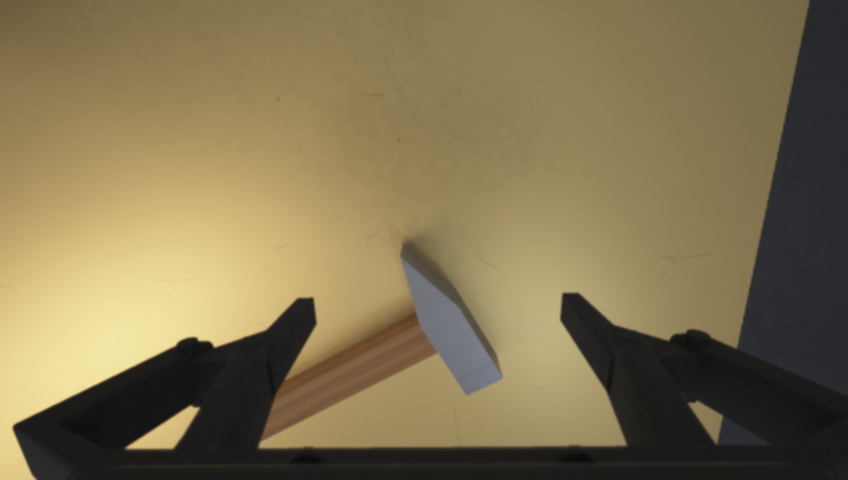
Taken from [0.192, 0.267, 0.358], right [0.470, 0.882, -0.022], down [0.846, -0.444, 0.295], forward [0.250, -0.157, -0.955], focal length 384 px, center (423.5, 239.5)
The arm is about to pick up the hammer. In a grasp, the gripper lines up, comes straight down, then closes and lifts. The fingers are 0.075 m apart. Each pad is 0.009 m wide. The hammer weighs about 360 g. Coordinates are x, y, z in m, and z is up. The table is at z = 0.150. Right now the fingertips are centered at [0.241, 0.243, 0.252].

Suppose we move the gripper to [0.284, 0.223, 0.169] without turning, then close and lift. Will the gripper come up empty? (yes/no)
no

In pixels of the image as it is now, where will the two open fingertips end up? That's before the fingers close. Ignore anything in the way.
[371, 317] and [507, 315]
